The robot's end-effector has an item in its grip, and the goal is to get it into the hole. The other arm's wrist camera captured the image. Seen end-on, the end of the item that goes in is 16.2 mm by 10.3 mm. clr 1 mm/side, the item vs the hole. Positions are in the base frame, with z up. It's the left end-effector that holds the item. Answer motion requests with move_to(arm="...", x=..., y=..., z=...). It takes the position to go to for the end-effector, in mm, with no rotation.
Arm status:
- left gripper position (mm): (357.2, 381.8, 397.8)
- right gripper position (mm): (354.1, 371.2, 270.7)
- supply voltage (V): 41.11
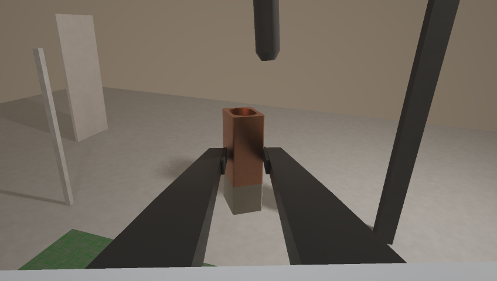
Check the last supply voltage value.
41.11 V

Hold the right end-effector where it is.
move_to(arm="right", x=354.1, y=371.2, z=270.7)
